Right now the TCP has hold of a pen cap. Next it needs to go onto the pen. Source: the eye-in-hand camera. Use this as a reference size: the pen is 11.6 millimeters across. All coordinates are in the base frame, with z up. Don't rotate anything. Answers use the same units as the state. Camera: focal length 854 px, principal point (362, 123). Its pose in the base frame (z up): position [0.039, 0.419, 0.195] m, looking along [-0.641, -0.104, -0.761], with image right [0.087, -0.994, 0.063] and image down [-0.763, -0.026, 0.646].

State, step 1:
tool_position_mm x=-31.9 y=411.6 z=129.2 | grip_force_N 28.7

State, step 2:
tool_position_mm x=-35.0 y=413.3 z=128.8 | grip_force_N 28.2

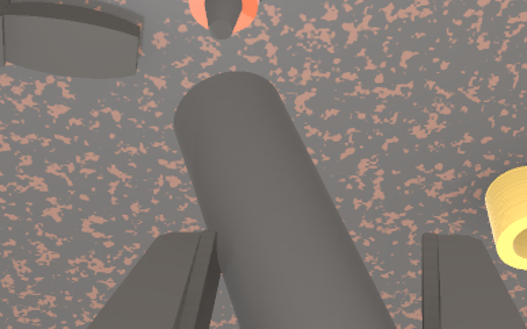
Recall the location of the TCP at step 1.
x=-31.9 y=411.6 z=129.2
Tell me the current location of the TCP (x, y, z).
x=-35.0 y=413.3 z=128.8
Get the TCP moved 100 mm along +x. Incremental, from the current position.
x=100.0 y=0.0 z=0.0
